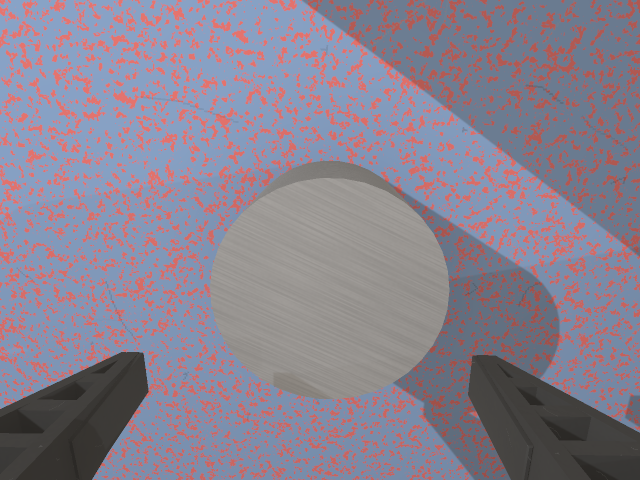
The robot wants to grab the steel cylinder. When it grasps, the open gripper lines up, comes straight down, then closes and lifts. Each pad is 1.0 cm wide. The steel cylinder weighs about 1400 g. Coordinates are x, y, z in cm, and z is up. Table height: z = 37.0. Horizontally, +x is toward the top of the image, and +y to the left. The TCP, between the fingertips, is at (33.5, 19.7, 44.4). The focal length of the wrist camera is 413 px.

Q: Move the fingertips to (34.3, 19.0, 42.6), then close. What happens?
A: The fingers miss it, and close on air.

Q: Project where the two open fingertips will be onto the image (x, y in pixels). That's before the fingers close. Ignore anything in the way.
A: (199, 308) and (478, 310)

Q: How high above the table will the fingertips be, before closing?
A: 5.6 cm

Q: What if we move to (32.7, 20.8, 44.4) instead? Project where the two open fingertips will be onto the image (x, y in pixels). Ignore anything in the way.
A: (106, 400) and (420, 404)

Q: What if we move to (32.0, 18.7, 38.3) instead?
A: (245, 312) and (439, 313)

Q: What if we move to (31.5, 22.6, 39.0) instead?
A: (139, 332) and (337, 333)

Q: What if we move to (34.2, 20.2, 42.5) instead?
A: (157, 306) and (431, 308)
